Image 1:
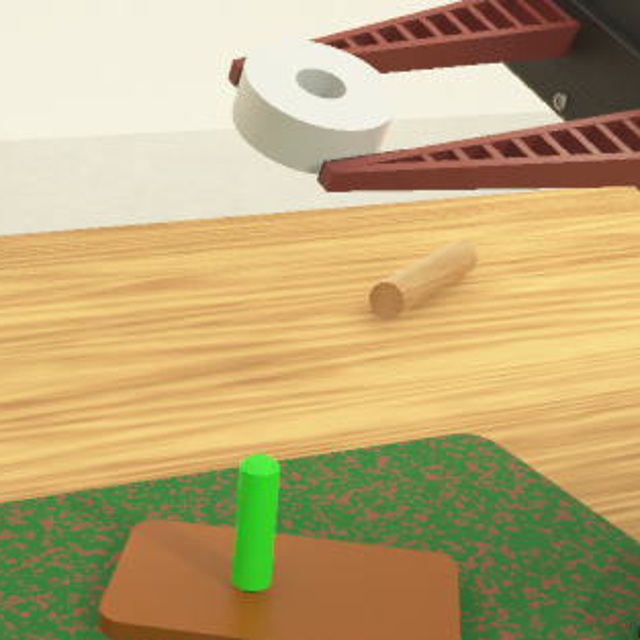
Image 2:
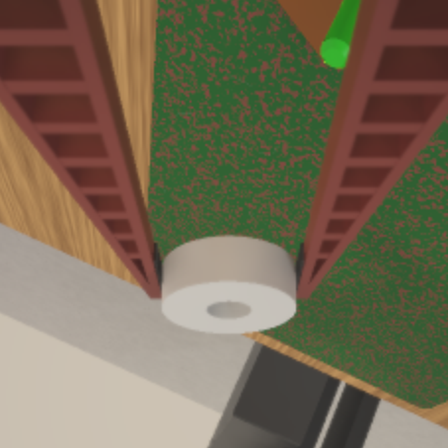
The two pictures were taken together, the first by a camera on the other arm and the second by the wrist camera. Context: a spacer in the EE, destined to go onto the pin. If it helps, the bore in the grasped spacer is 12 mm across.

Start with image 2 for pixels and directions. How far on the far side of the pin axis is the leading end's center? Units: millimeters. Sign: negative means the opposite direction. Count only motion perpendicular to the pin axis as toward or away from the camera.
-6

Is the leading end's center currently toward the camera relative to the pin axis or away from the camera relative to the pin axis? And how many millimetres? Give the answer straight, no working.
Toward, 6 mm

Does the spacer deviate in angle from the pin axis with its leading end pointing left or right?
Left

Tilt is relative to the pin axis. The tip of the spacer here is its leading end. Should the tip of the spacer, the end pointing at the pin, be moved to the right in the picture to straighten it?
Yes
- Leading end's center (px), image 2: (228, 268)
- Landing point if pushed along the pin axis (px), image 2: (337, 41)
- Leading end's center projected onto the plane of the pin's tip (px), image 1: (278, 454)
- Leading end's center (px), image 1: (305, 129)
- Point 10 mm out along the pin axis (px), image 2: (322, 81)
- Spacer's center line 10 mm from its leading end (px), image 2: (228, 303)
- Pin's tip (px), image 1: (260, 459)
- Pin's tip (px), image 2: (334, 58)

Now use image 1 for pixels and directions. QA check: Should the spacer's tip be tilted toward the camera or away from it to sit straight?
The tip should be tilted 20° toward the camera.

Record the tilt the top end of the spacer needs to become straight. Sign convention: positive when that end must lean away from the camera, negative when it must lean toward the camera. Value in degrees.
20°

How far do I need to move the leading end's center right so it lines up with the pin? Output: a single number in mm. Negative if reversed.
-5

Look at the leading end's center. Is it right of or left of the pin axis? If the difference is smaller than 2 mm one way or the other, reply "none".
Right
